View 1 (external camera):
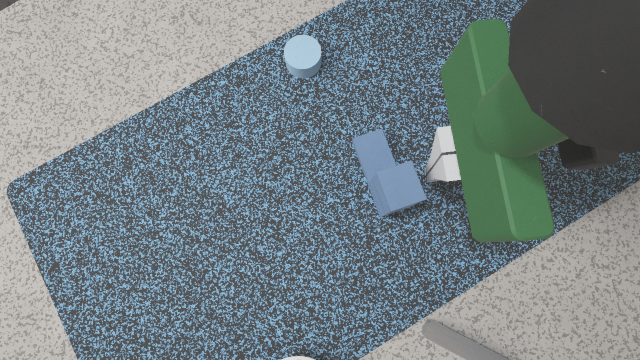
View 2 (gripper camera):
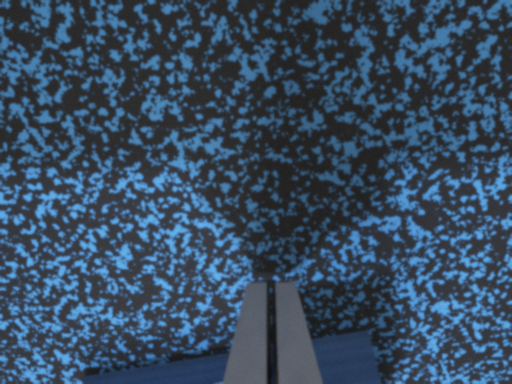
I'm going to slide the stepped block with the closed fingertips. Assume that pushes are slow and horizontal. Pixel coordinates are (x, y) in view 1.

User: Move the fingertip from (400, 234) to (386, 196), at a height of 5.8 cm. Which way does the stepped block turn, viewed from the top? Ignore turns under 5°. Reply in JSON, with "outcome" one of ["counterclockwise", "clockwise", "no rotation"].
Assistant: {"outcome": "clockwise"}
